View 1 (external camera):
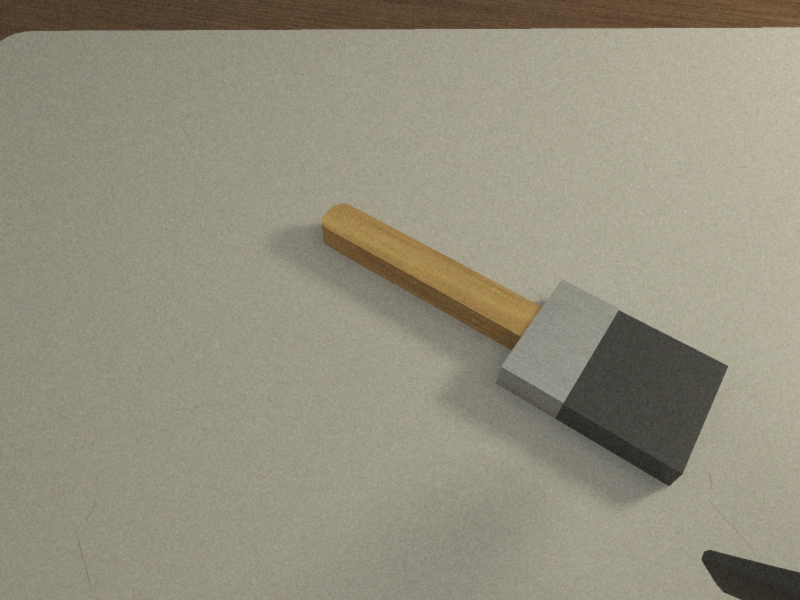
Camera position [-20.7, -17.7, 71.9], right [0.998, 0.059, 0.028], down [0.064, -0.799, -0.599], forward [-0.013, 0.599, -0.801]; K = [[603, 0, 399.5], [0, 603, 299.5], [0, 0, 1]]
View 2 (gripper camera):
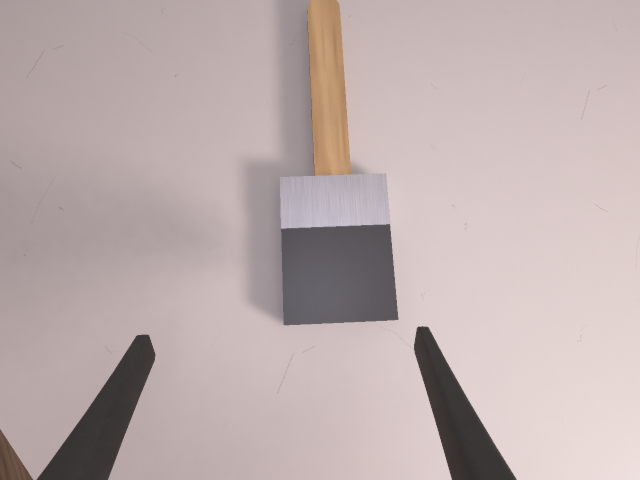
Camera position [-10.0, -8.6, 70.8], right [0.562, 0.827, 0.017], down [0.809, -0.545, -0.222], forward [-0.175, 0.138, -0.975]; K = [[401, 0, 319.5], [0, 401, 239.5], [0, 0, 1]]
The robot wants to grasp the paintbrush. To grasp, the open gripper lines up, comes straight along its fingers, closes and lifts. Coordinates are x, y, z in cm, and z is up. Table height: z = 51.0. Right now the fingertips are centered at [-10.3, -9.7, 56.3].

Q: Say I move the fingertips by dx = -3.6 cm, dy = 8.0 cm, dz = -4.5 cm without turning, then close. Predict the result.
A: A finger hits the paintbrush on the way in.

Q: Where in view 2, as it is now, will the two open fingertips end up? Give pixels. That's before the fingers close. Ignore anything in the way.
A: [293, 188] and [475, 184]

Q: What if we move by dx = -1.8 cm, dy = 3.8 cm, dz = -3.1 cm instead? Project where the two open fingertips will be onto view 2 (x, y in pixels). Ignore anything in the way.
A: [236, 258] and [441, 253]

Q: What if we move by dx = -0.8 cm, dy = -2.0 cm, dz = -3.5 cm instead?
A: [132, 354] and [346, 347]

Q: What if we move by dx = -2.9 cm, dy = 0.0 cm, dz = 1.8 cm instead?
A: [86, 268] and [374, 261]

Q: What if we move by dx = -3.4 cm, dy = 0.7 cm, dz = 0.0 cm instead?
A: [124, 255] and [375, 249]

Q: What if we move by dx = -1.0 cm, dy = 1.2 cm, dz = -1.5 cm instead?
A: [181, 304] and [414, 298]

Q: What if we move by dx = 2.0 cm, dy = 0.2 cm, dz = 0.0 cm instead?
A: [185, 393] and [454, 384]

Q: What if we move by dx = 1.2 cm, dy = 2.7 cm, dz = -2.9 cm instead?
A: [248, 330] and [464, 323]
